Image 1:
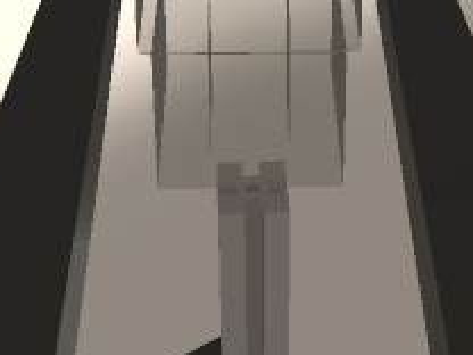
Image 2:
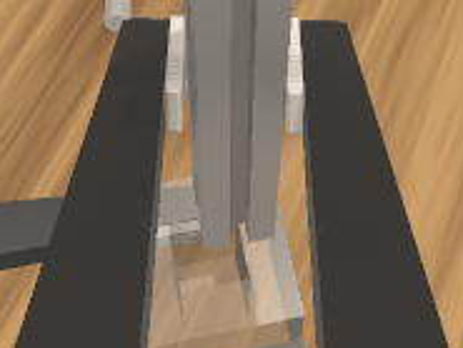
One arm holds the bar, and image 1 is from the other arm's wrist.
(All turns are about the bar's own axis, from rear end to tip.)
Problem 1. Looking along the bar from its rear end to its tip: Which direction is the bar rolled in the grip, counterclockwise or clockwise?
counterclockwise

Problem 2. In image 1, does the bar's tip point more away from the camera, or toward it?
toward

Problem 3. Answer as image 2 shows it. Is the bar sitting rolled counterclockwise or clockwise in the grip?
counterclockwise

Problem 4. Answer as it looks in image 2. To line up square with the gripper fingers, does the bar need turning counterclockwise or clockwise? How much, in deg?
10 degrees clockwise

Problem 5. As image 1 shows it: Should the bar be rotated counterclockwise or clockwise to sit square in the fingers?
counterclockwise
